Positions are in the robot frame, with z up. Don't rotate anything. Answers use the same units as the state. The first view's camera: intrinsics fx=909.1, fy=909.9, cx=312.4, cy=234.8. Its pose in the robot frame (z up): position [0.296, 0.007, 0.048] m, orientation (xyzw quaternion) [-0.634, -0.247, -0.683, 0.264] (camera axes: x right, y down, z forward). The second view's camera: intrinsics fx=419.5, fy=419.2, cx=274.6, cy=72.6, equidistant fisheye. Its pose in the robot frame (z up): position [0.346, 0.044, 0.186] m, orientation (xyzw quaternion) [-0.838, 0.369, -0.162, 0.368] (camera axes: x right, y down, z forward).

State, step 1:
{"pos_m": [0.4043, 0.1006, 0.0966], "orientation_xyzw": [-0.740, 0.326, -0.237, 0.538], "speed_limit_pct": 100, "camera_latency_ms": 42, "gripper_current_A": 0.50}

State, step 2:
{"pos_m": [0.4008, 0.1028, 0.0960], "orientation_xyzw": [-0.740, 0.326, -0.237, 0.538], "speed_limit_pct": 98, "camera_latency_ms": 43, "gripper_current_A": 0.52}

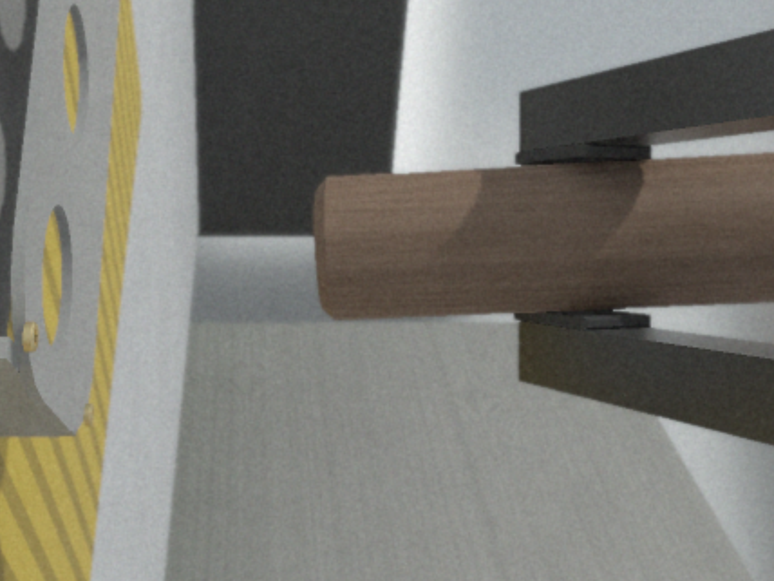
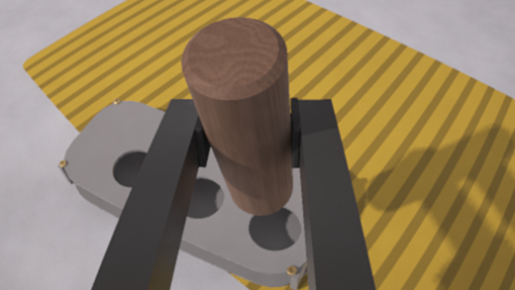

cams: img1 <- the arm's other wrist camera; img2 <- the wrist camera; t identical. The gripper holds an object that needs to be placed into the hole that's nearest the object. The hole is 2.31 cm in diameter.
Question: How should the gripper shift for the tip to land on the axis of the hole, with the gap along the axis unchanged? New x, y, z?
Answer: [0.4073, 0.1024, 0.0960]
